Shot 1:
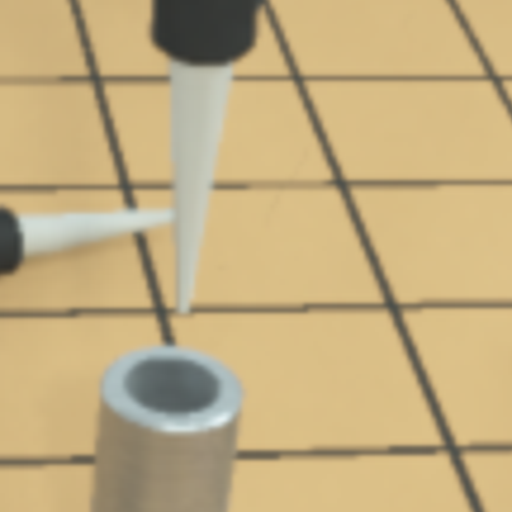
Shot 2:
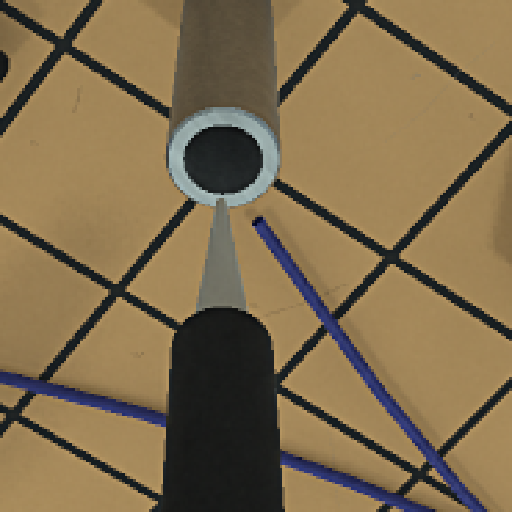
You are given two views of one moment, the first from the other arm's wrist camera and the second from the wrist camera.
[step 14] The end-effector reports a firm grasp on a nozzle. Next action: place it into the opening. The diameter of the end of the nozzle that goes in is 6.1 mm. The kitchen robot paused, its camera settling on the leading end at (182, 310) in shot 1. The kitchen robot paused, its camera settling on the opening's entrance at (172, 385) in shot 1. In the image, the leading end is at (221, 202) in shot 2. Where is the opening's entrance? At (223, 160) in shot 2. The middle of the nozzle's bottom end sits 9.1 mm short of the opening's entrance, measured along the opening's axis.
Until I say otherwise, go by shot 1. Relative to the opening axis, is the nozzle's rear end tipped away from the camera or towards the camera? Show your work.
Leading end at (182, 310)
30 mm back along its center line: (204, 23)
If it were straight, that would be at (212, 31)
The difference has a component of 7.4 px away from the camera
At about 5.12 px/mm, that's 7.4 / 5.12 = 1.4 mm
Its rear end leans asin(1.4 / 30) = 3° that way, so its leading end points towards the camera
So: Away
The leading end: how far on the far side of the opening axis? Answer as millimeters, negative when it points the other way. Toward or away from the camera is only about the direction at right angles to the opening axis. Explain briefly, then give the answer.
Shot 1: leading end at (182, 310), opening at (172, 385)
Shot 2: leading end at (221, 202), opening at (223, 160)
Let g be the gap along the axis, d the offset away from shot 1's camera, and s the offset to the right in shot 1
s ≈ 0.2 mm
In shot 1 it looks 7.3 mm out along the axis: 0.82 g + 0.58 d = 7.3
In shot 2 it looks 4.9 mm out along the axis: 0.5 g - 0.59 d + 0.64 s = 4.9
Solving: g = 9.1 mm, d = -0.3 mm
So: -0.3
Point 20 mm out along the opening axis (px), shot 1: (190, 213)
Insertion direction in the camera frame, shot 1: [-0.07, 0.79, 0.60]
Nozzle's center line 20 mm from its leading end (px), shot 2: (221, 299)
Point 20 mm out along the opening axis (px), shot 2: (220, 253)
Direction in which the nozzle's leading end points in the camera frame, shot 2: [0.00, -0.30, 0.95]
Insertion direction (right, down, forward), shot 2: [0.02, -0.35, 0.94]
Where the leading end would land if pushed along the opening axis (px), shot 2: (222, 162)
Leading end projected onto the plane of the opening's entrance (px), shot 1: (174, 387)
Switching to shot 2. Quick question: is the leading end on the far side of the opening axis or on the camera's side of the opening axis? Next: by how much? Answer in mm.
0.3 mm to the far side
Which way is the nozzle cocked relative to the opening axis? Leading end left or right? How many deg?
1° left
